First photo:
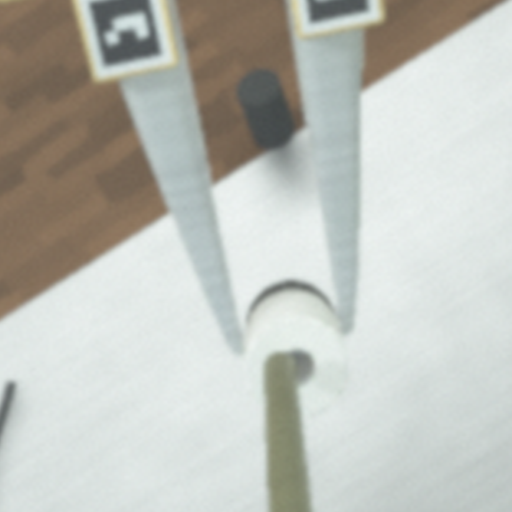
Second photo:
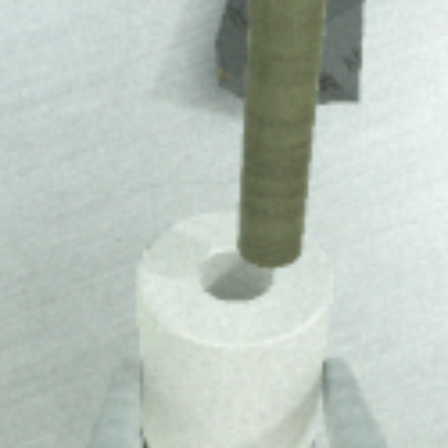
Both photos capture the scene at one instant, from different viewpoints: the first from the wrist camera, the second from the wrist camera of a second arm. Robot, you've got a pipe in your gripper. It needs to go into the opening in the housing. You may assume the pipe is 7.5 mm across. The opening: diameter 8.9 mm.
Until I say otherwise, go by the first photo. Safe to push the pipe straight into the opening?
Not yet. Swing the pipe's rear end 3° closer to the camera, pivoting on its tip. Shift the pipe 4 mm right and 3 mm farther from the camera. Then push it straight in.
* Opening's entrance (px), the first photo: (296, 368)
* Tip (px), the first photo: (279, 367)
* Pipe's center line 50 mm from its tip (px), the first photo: (285, 454)
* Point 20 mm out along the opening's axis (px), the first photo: (300, 394)
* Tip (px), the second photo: (269, 246)
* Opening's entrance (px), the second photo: (235, 273)
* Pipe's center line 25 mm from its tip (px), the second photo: (283, 56)
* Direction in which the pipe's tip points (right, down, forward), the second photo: [-0.01, 0.72, 0.70]
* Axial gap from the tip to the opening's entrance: 7 mm
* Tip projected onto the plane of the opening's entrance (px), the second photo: (266, 291)
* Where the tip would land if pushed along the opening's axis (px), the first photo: (278, 358)
